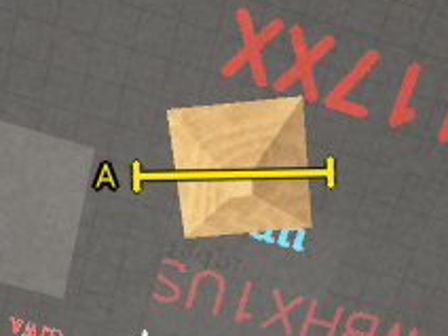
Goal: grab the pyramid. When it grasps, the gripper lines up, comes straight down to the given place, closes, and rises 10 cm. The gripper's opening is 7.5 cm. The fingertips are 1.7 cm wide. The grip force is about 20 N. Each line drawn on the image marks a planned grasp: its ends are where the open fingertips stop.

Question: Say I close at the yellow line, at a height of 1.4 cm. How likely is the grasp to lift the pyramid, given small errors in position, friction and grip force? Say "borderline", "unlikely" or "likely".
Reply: unlikely
